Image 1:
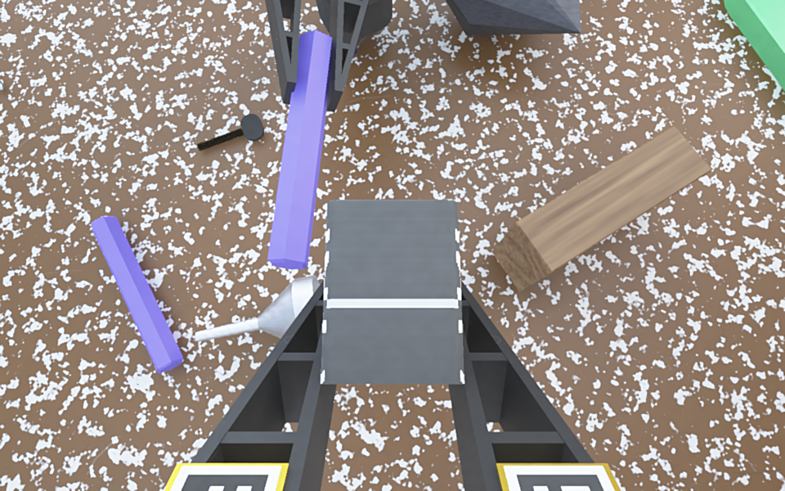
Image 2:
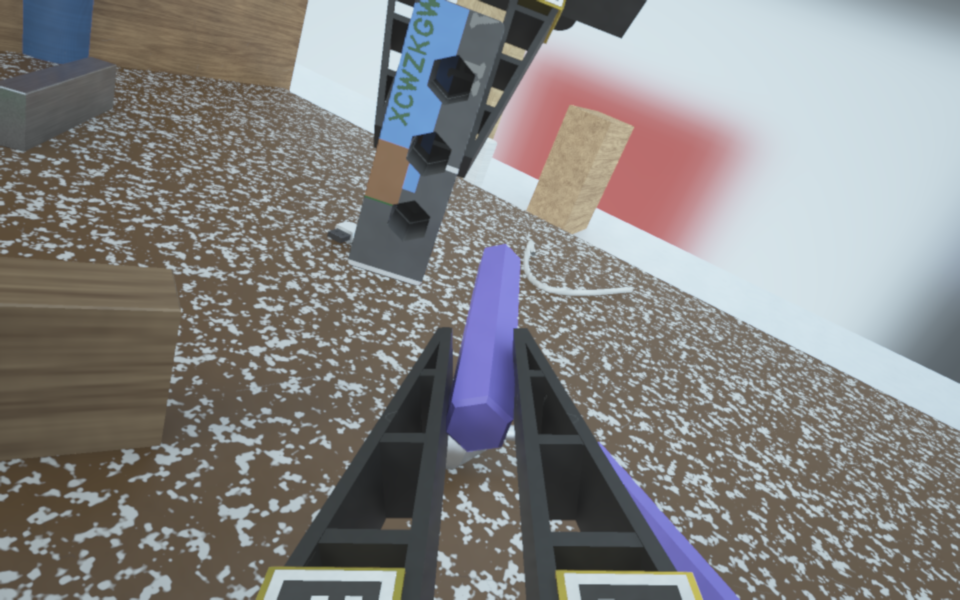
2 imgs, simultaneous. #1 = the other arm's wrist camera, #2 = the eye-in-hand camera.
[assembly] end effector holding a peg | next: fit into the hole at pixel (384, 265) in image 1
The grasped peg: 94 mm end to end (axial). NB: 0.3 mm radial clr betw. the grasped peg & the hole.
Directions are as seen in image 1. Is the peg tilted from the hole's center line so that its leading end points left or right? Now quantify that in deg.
4° left

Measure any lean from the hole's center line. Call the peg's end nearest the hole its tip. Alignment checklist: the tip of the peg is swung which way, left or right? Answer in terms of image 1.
left

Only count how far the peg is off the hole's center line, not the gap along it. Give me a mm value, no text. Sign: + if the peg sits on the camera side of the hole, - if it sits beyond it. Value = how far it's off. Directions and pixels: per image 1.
-8

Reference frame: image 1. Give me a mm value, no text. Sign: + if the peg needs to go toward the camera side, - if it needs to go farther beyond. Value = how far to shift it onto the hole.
8

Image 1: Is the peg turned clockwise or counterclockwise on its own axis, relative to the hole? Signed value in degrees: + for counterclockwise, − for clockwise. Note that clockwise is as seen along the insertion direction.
2

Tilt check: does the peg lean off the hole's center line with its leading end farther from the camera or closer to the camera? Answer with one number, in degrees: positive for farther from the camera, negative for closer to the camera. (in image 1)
0

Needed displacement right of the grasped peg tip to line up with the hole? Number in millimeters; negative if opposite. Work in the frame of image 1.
34

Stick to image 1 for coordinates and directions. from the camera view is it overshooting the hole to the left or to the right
to the left
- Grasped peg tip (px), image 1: [287, 266]
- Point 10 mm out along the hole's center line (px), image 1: [384, 237]
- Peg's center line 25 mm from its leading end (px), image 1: [296, 199]
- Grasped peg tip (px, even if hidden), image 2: [499, 262]
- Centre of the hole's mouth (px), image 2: [408, 221]
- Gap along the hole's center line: 1 mm
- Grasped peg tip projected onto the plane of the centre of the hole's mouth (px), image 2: [499, 261]
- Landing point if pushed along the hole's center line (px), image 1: [287, 267]

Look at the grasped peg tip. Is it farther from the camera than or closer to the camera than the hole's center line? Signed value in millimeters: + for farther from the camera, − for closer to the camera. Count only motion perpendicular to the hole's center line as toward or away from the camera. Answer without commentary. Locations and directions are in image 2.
10

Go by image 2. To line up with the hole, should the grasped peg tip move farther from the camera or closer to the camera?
Closer
